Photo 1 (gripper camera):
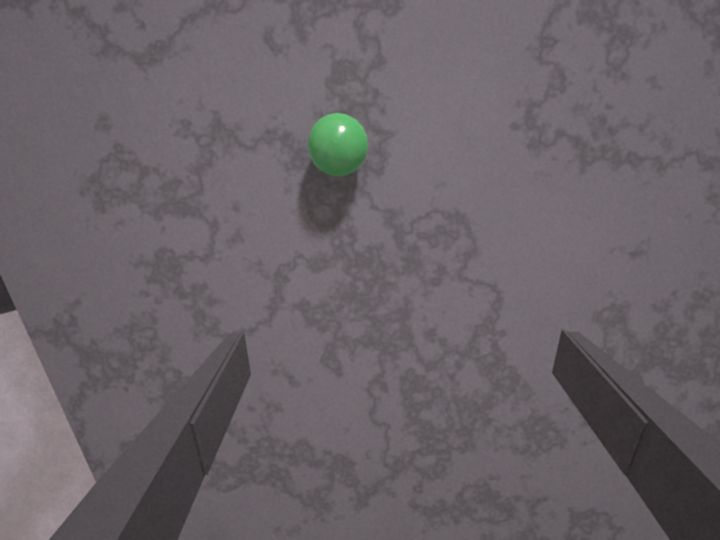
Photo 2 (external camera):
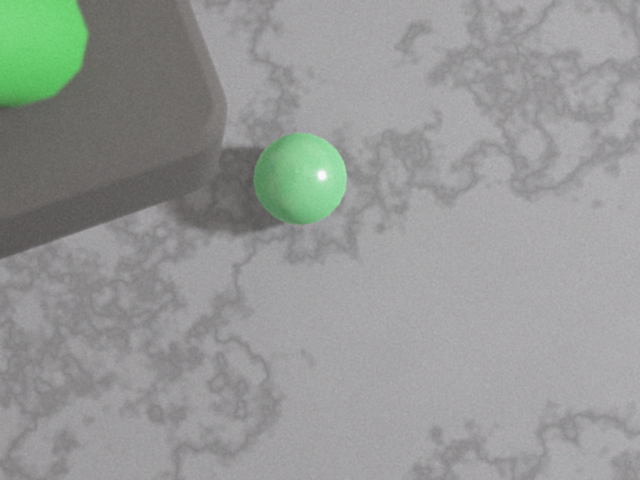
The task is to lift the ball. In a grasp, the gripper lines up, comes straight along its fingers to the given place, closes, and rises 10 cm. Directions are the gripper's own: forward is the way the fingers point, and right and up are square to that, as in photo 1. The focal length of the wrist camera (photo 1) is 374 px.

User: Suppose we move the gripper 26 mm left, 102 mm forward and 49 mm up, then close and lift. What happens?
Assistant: It's held firmly, and lifts cleanly.

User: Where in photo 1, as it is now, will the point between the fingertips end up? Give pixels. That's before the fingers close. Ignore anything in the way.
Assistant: (334, 153)
